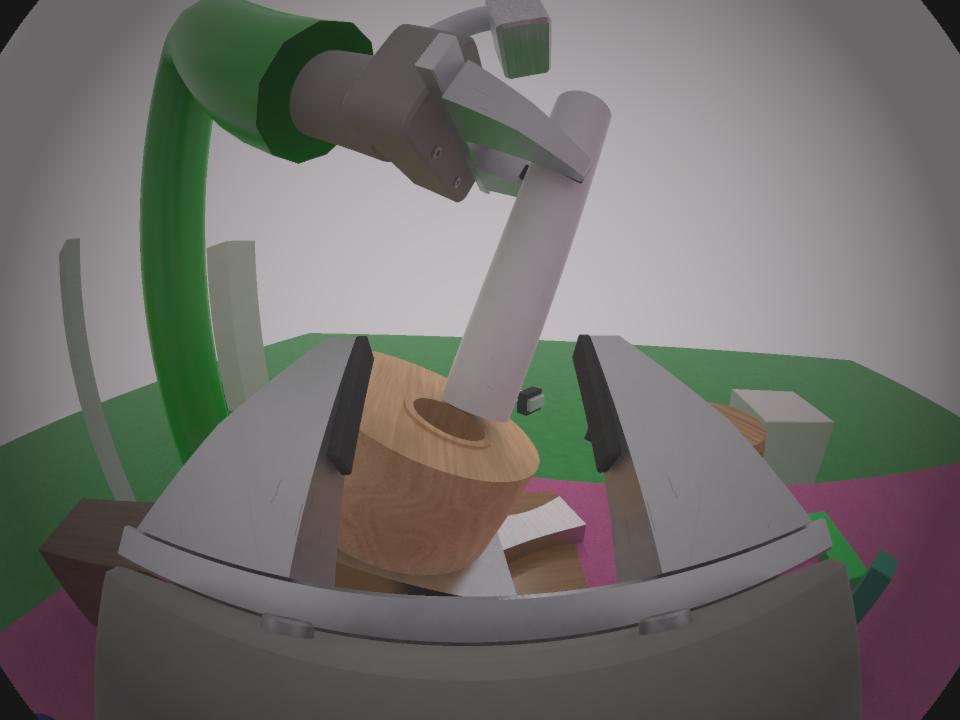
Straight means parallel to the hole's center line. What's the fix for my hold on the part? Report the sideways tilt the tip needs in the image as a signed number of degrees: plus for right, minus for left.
-7°

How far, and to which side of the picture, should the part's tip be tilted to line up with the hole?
7° to the left

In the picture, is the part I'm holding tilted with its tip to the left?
No

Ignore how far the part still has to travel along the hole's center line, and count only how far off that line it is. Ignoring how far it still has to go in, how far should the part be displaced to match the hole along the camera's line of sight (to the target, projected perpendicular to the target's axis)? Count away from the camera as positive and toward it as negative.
-11 mm

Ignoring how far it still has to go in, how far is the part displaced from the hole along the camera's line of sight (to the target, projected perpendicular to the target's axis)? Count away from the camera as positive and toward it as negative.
+11 mm

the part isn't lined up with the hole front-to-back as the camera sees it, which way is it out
back, away from the camera

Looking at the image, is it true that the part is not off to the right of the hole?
No

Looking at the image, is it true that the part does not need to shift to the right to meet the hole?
Yes

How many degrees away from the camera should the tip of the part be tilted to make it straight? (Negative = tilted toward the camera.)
8°
